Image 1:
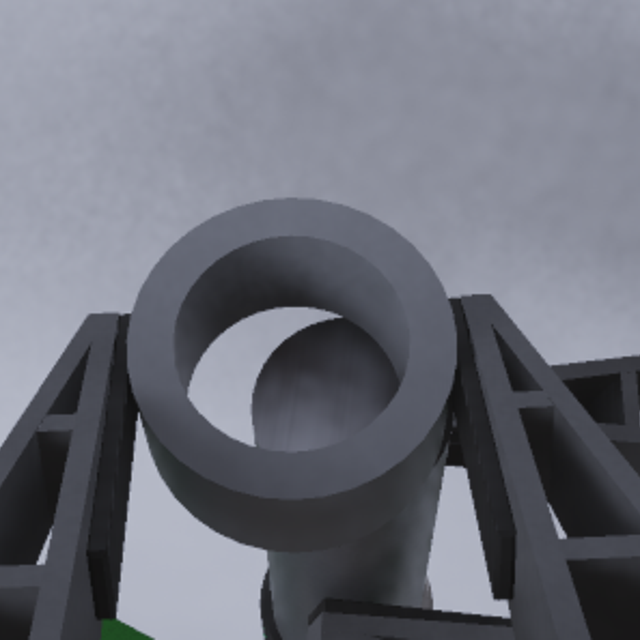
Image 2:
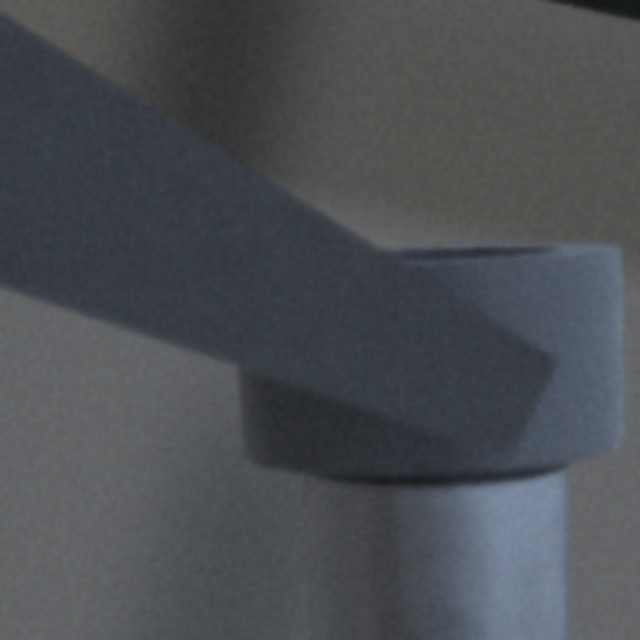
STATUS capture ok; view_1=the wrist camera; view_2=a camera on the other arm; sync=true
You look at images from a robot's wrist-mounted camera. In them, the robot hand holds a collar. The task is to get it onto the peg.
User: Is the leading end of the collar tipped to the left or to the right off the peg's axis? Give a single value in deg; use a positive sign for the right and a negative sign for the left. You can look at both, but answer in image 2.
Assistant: 1

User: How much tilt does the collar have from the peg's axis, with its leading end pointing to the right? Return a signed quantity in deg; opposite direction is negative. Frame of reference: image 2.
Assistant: 1

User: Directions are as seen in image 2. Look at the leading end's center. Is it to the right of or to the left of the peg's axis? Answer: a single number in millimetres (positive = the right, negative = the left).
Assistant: -0.2

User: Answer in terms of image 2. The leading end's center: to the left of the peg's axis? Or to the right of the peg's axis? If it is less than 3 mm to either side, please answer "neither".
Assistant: neither

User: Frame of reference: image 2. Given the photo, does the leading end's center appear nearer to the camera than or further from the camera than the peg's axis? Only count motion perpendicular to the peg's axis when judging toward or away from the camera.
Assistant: Further

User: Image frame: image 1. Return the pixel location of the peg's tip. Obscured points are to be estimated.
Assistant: (351, 406)

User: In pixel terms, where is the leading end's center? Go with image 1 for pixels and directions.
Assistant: (294, 403)

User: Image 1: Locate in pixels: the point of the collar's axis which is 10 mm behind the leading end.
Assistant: (292, 360)

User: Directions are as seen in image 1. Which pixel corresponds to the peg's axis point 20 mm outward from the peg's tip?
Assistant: (354, 308)

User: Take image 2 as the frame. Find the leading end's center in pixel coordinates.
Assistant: (432, 445)

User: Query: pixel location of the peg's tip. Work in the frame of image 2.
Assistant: (435, 463)

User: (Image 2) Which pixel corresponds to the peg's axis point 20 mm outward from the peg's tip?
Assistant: (431, 185)

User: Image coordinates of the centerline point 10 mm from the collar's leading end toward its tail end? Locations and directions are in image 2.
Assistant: (427, 314)

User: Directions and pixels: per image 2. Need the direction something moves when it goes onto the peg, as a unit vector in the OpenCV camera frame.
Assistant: [0.02, 0.97, 0.23]

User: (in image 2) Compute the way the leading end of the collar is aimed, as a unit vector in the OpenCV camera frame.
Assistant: [0.04, 0.97, 0.23]

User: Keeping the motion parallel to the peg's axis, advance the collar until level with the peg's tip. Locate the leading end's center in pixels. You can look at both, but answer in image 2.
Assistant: (433, 451)

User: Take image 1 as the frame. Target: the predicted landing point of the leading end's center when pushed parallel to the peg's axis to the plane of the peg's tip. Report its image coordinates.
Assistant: (294, 405)
